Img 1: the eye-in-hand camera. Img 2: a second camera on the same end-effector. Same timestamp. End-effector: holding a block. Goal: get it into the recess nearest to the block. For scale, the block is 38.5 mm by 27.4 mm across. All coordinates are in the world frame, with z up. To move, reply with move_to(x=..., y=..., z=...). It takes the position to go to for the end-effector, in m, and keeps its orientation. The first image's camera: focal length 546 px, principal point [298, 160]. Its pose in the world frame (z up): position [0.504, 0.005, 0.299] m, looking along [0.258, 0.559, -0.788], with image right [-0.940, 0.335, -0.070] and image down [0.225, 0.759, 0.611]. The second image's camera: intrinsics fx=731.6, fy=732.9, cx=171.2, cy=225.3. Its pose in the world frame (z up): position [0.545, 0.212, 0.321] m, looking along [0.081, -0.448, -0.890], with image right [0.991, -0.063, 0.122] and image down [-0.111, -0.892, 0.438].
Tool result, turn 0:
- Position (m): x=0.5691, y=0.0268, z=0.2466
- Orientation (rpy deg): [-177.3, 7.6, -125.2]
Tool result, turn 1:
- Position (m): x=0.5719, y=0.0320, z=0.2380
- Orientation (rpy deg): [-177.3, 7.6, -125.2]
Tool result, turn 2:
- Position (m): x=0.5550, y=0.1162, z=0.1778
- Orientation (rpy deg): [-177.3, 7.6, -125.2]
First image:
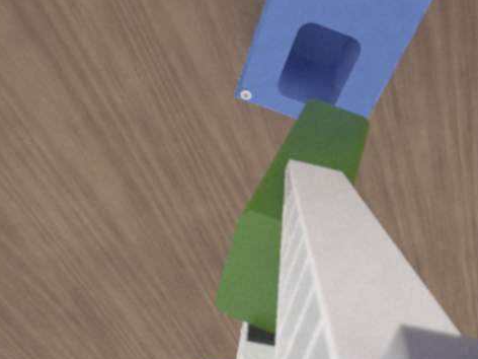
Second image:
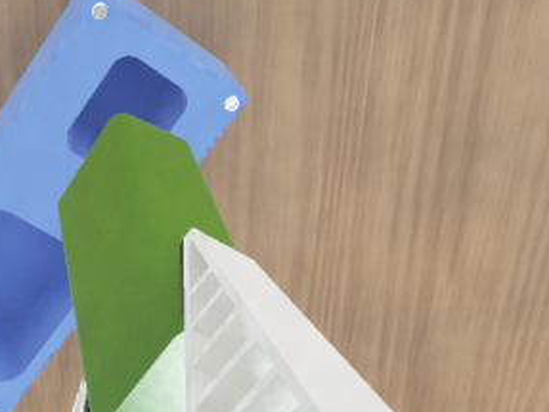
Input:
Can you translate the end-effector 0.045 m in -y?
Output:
move_to(x=0.5550, y=0.0712, z=0.1778)
